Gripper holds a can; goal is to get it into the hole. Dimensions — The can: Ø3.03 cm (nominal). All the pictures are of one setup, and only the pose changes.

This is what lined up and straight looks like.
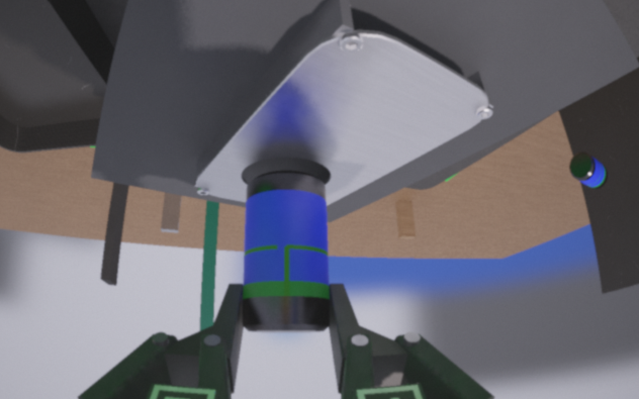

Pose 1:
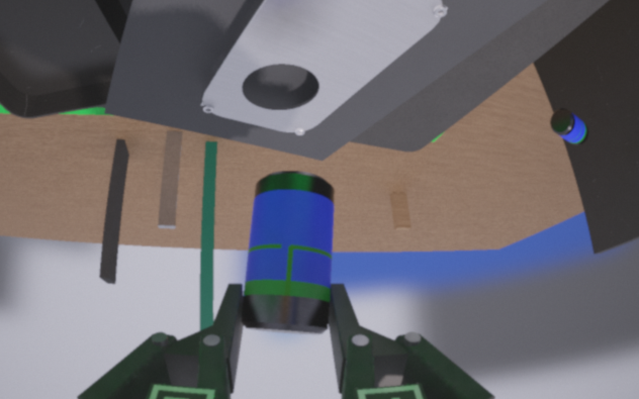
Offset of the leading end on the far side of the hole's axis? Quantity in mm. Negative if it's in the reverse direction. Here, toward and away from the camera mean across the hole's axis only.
-3.1
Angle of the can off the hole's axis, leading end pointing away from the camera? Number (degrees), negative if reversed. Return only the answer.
0
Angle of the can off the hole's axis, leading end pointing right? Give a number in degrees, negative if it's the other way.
6
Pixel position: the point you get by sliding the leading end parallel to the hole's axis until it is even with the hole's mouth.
(290, 84)
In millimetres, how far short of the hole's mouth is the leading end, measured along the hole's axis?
48.6 mm

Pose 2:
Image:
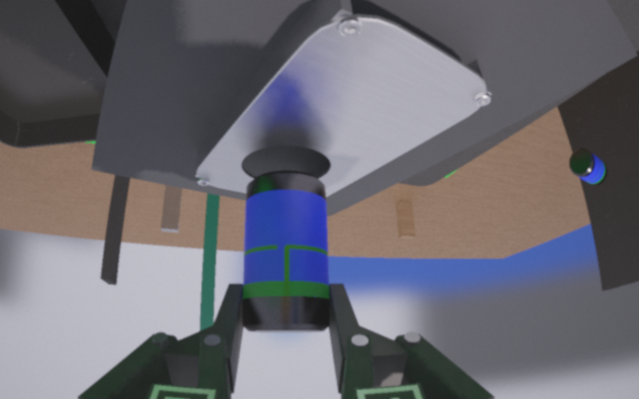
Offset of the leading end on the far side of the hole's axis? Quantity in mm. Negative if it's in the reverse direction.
1.2
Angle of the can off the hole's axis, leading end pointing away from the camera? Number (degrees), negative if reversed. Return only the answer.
0
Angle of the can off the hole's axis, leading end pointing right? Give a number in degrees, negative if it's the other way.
0
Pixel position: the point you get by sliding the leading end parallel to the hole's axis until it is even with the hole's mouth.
(286, 168)
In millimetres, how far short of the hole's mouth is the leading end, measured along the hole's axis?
7.0 mm

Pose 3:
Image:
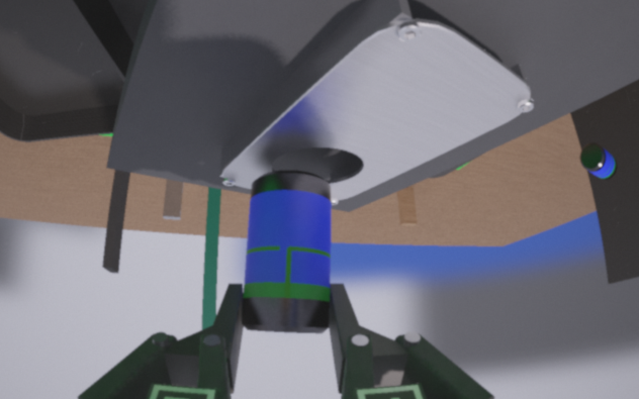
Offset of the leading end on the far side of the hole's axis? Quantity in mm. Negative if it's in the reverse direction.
3.9
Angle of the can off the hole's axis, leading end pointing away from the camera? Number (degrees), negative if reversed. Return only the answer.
0
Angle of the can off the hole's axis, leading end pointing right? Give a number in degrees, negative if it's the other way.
3
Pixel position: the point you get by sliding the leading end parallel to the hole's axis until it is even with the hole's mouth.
(291, 172)
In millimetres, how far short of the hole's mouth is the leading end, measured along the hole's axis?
4.6 mm

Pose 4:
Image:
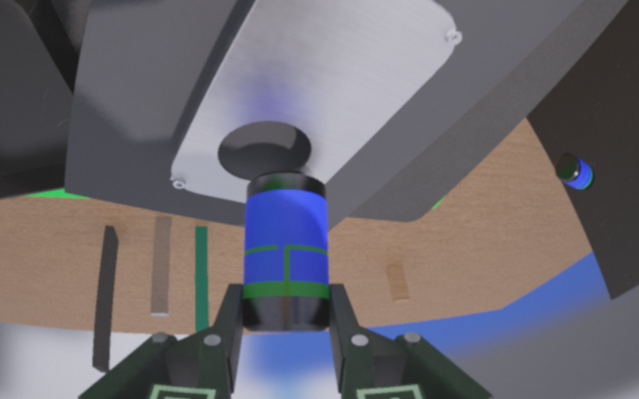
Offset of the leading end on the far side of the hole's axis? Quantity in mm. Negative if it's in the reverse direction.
12.4
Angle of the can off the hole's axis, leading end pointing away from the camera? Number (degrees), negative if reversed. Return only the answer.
-12
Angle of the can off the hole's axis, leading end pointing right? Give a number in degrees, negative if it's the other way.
6
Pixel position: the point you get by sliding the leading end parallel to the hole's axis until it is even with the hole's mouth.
(284, 172)
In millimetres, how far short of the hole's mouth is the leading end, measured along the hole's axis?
6.1 mm

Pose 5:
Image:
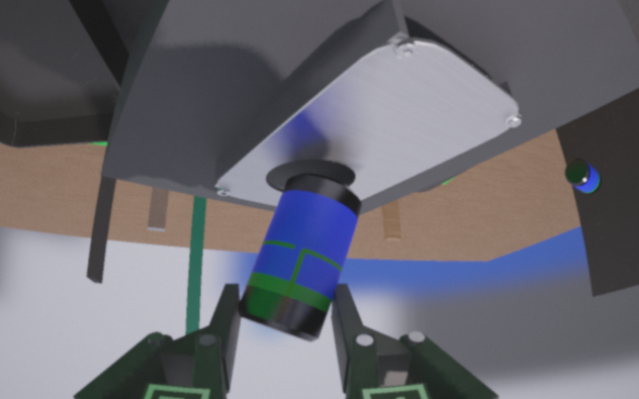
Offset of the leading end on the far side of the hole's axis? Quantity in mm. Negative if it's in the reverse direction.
0.8
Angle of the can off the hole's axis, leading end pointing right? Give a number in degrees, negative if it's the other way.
20
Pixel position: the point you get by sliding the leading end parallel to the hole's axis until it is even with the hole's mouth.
(324, 179)
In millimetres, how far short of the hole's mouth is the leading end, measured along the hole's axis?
4.6 mm

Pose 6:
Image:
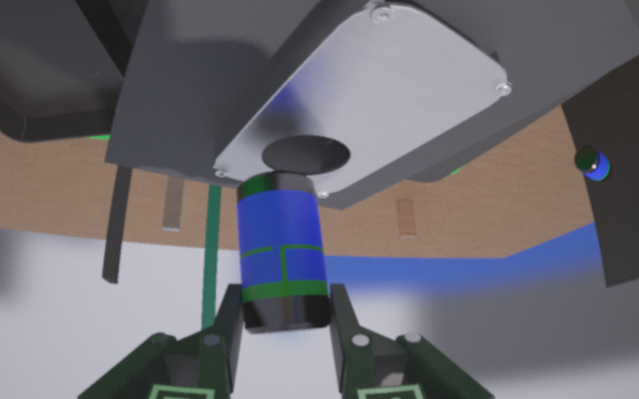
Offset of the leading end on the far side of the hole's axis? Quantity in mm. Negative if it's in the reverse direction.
2.5
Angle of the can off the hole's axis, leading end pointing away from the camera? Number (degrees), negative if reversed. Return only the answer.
0
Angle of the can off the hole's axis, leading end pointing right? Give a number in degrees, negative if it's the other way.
-5
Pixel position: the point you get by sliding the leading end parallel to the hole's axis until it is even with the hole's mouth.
(275, 160)
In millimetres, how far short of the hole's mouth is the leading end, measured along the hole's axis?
10.5 mm

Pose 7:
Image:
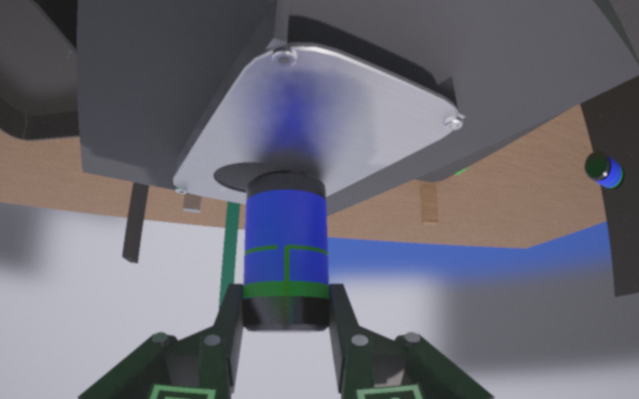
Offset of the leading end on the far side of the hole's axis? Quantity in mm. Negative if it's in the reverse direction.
0.2
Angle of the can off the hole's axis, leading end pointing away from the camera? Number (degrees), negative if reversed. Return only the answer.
3
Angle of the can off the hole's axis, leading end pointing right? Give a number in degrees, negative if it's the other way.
-3
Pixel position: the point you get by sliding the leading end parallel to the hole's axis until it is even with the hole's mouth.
(286, 182)
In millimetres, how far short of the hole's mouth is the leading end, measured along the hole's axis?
1.1 mm
